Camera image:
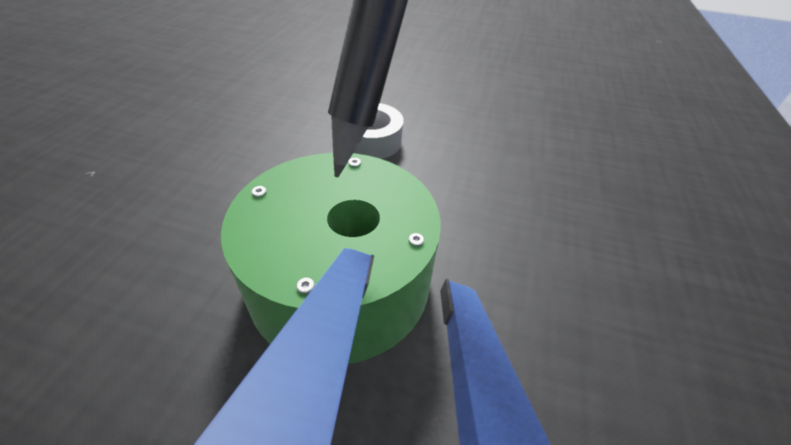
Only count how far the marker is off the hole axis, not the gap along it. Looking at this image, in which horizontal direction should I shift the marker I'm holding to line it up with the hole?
To the right.
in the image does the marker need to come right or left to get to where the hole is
right
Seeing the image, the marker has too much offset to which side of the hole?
The left
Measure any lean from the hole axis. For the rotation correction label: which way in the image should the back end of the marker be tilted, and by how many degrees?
Left, 17°
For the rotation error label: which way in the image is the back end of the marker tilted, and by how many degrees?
Right, 17°
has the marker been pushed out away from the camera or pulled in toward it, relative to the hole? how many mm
pulled in toward the camera, 4 mm
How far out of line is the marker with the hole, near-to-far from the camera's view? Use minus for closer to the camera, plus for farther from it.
-4 mm
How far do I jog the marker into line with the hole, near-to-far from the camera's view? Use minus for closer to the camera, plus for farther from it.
+4 mm
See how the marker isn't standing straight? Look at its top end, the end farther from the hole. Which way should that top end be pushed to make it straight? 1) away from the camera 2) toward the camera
2
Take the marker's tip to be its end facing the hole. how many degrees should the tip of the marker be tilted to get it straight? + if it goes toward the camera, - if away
-20°
